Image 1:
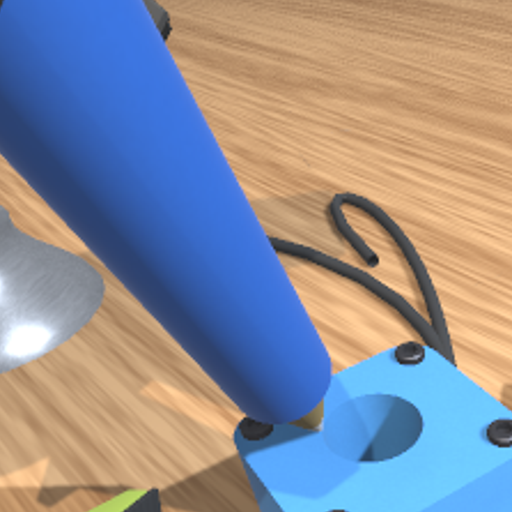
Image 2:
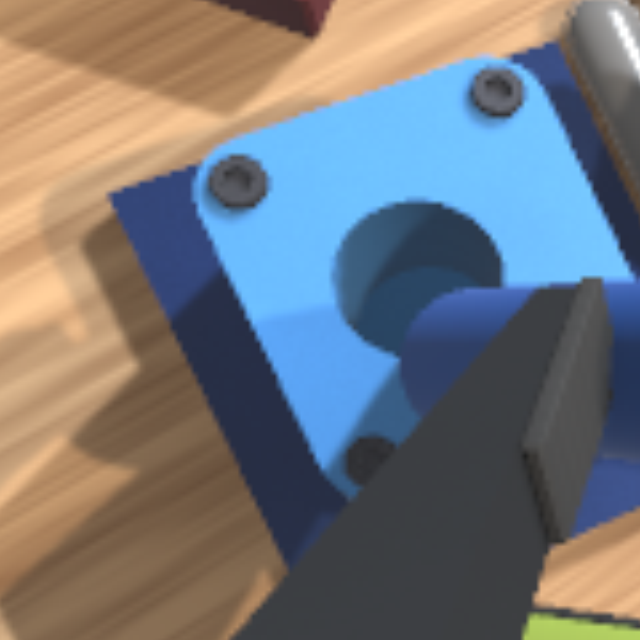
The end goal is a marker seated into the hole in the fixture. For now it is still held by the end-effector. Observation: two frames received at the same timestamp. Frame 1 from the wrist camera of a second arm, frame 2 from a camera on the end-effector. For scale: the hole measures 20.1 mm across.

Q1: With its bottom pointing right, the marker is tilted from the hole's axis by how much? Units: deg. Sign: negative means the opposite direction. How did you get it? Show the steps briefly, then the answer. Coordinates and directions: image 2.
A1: Bottom at (404, 363)
50 mm back along its center line: (589, 368)
If it were straight, that would be at (378, 284)
The difference has a component of 214.9 px right
At about 10.88 px/mm, that's 214.9 / 10.88 = 19.8 mm
Its tail end leans asin(19.8 / 50) = 23° that way, so its bottom points left
So: -23
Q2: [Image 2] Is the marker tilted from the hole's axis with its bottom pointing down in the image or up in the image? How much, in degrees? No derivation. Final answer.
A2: up, 7 degrees
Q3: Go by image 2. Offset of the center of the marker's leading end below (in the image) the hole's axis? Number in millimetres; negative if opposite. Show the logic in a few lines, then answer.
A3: Bottom at (404, 363), hole at (419, 279)
Gap along the axis ≈ 0.6 mm
Pushed straight in, it lands at (404, 364)
Its miss has a component of 85.8 px down in the image
Scale that way ≈ 7.96 px/mm
Offset = 85.8 / 7.96 = 10.8 mm
So: 10.8
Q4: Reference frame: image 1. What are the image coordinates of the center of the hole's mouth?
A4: (372, 426)
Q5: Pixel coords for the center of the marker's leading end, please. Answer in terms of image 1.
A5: (318, 428)
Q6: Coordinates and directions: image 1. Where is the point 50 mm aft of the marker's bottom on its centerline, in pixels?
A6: (208, 273)
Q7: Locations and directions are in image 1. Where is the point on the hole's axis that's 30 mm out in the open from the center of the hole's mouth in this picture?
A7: (351, 291)
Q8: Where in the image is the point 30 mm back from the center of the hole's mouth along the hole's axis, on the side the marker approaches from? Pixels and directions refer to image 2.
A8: (408, 224)
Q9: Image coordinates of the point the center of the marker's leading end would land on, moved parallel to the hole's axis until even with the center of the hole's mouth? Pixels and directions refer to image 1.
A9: (318, 430)
